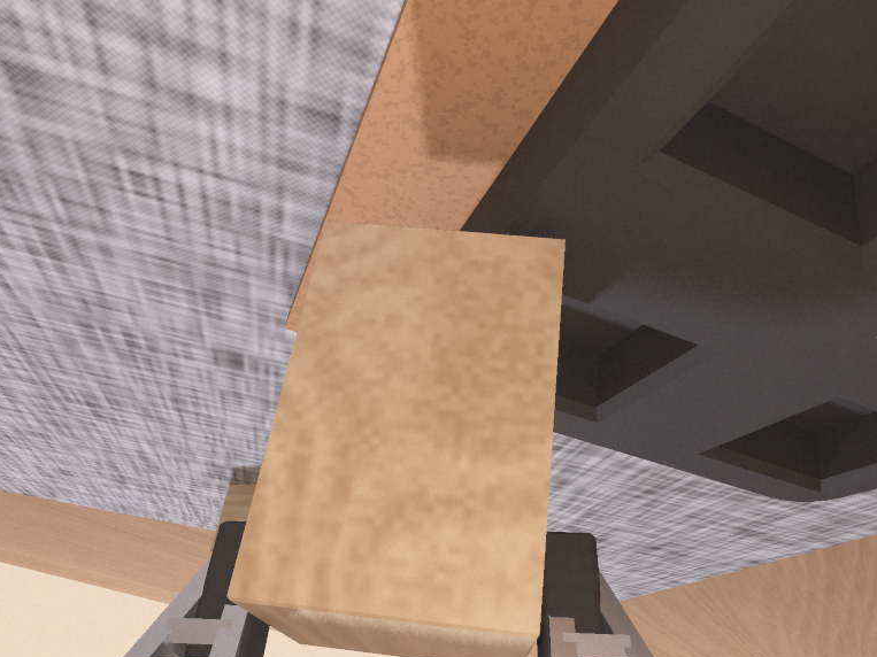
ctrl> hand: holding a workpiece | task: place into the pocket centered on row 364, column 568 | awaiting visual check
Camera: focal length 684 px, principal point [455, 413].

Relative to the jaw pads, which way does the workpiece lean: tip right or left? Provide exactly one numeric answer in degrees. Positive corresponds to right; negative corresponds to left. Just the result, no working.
5
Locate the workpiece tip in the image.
[448, 299]
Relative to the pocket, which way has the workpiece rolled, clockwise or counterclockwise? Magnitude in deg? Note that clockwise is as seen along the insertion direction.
Counterclockwise, 24°
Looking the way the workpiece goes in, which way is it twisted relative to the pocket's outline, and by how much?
Counterclockwise, 24°
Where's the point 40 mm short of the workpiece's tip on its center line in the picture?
[404, 587]
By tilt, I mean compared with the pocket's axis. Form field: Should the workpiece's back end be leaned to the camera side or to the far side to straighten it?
The back end should be leaned 2° to the far side.
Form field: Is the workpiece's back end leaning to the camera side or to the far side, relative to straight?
The back end leans 2° to the camera side.
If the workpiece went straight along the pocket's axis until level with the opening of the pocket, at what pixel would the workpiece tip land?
[451, 279]
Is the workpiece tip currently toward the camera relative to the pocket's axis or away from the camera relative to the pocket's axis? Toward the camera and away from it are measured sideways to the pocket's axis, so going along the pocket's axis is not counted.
Toward
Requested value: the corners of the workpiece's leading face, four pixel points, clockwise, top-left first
[327, 218], [565, 237], [543, 362], [361, 345]
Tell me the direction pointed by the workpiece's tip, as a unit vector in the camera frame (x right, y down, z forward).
[0.12, -0.89, 0.44]
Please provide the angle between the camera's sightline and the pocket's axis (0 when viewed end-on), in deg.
61°
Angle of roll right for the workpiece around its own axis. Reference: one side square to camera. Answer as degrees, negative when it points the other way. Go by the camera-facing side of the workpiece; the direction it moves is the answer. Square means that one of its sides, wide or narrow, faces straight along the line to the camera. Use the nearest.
-7
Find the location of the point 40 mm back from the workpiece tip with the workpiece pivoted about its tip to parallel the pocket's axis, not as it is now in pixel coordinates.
[400, 589]
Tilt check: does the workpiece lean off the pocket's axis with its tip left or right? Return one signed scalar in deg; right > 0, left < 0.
-1
